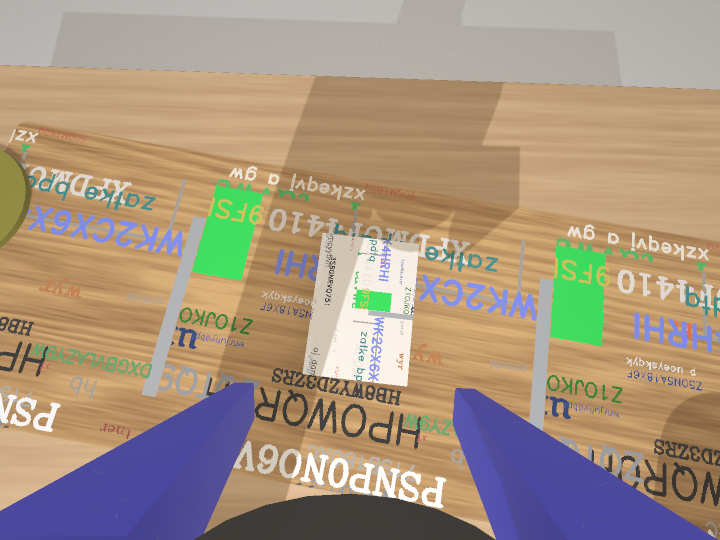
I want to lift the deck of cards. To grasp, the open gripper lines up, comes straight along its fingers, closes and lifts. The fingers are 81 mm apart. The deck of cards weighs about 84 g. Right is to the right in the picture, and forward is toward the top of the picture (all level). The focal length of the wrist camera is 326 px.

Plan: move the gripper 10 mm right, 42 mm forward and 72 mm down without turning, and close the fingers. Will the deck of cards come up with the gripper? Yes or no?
Yes

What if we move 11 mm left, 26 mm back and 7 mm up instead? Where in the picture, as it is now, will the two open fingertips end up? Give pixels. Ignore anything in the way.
(214, 477) and (432, 482)

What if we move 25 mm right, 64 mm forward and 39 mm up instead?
(308, 218) and (554, 225)
